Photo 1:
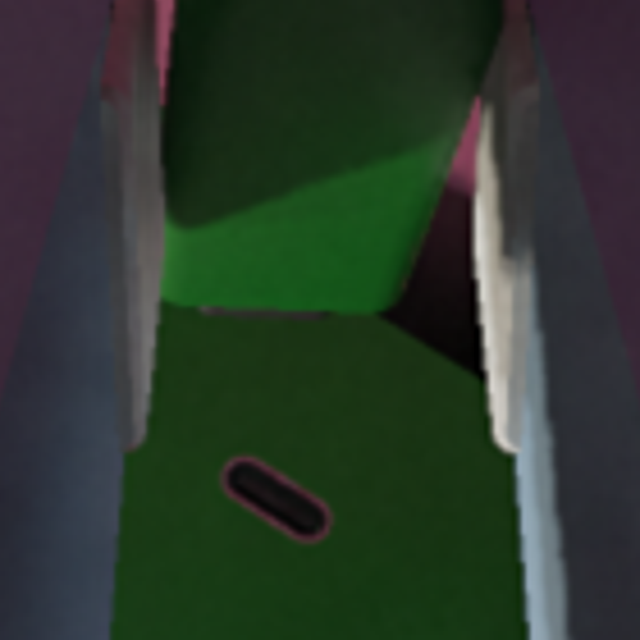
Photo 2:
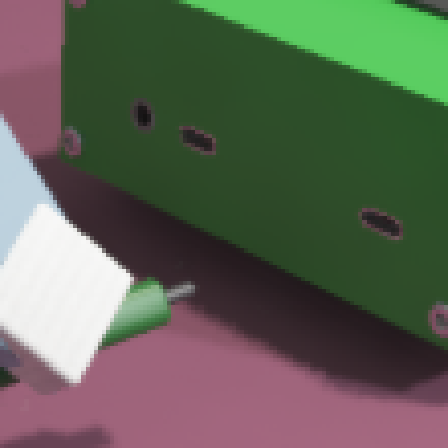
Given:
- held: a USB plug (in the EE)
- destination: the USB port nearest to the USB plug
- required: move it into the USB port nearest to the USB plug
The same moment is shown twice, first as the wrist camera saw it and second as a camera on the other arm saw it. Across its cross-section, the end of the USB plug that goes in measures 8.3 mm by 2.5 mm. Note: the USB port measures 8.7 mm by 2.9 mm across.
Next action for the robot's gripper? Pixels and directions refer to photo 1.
Swing the USB plug's tail end 6° left, pivoting on its tip. Roll it 34° clockwise, as seen from its tail end. Then slide it straight in.
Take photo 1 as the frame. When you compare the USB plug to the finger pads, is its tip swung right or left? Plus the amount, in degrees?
Left, 6°
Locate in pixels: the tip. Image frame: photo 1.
(264, 299)
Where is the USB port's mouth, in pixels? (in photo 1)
(276, 499)
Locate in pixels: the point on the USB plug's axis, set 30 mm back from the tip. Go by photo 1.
(320, 72)
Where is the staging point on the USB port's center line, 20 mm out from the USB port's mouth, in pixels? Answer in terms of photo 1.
(271, 421)
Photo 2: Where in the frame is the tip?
(181, 292)
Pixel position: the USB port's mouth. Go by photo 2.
(381, 223)
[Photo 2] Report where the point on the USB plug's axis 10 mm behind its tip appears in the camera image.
(127, 313)
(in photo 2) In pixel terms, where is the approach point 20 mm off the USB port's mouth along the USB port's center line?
(297, 252)
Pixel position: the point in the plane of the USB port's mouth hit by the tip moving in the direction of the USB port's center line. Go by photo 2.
(381, 223)
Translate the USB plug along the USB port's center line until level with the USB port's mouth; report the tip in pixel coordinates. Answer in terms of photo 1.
(277, 499)
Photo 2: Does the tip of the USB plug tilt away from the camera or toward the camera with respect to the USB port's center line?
Toward
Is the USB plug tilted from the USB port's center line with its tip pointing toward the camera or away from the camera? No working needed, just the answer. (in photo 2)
Toward
